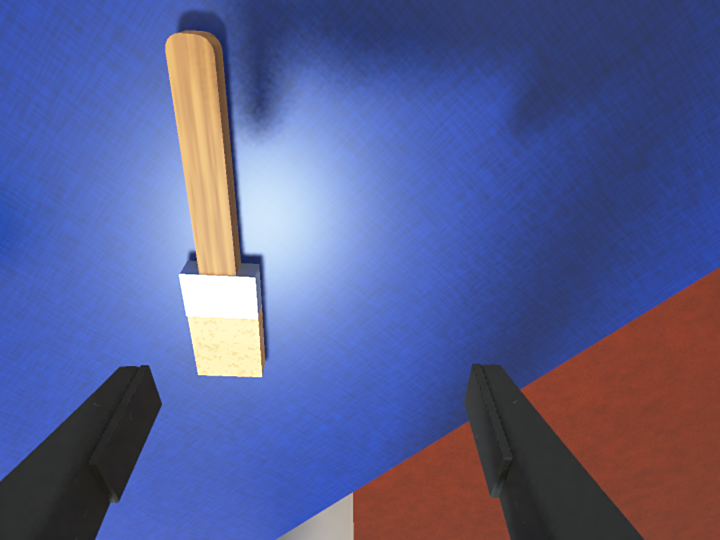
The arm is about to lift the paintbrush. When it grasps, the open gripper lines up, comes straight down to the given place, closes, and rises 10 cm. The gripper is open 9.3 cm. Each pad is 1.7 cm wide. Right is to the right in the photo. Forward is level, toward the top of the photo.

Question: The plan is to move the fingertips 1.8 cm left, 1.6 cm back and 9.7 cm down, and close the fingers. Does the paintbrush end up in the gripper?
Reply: No

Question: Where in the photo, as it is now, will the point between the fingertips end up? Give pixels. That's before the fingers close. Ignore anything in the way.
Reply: [292, 260]

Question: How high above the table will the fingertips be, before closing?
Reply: 0.5 cm
